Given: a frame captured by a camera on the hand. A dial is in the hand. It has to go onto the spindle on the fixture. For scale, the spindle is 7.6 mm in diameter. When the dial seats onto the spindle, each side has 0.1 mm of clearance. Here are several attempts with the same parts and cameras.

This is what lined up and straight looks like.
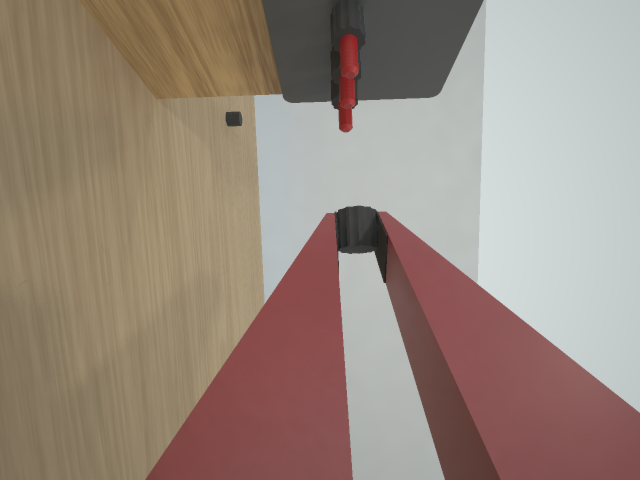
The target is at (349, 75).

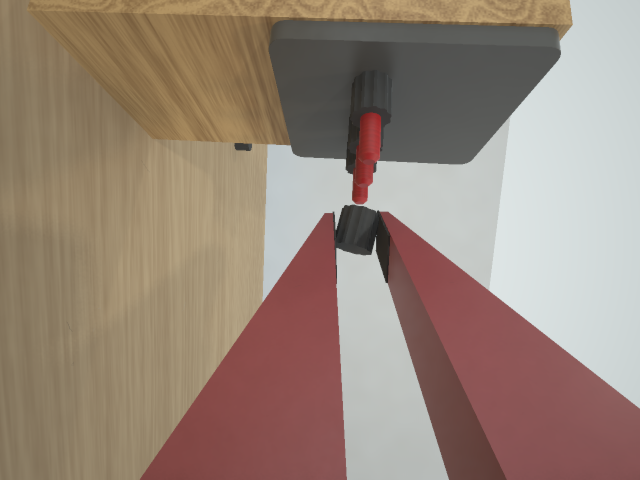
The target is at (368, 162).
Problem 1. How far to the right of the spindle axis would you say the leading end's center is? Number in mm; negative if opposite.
-2
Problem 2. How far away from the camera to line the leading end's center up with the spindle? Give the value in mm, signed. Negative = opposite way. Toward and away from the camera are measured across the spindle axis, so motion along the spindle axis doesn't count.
-13

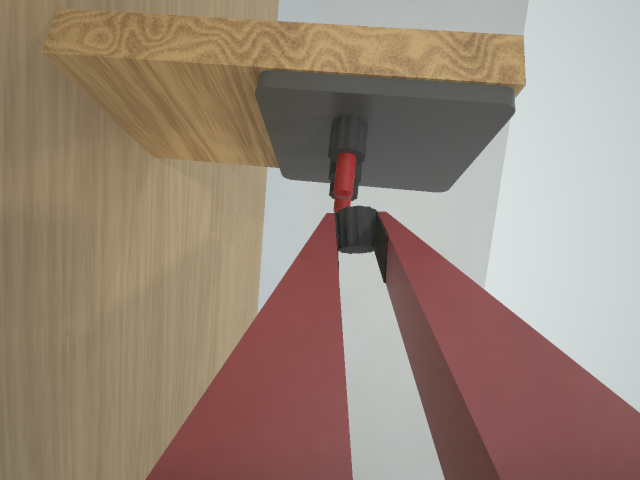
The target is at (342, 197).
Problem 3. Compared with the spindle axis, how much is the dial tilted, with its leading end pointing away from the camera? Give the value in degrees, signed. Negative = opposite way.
0
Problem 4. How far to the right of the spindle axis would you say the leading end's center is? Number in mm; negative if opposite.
6
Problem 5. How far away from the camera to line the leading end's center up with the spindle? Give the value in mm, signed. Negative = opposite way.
2

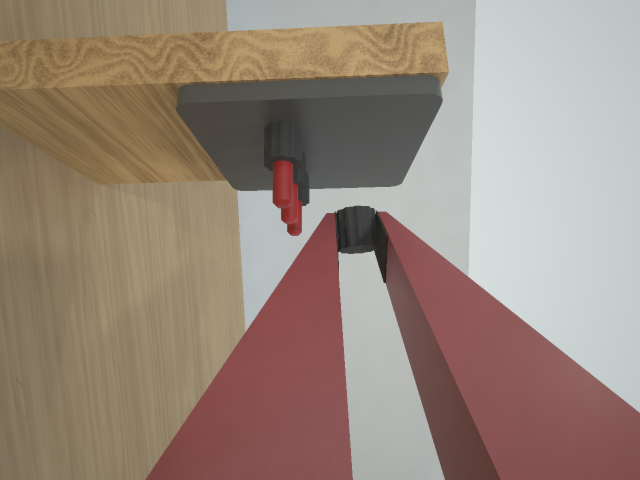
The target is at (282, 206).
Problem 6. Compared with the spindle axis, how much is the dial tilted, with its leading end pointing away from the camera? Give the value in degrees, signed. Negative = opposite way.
0
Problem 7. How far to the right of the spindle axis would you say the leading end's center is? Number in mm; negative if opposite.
28
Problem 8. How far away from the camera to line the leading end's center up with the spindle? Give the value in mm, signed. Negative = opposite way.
-1

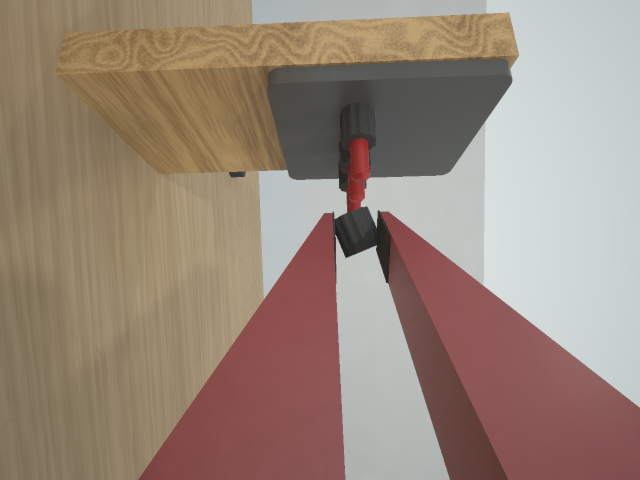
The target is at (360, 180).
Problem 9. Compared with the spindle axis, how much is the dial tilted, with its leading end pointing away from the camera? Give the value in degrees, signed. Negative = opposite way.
-14
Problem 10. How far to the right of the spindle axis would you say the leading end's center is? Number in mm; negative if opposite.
-5
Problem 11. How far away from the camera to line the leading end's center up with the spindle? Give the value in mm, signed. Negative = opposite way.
6
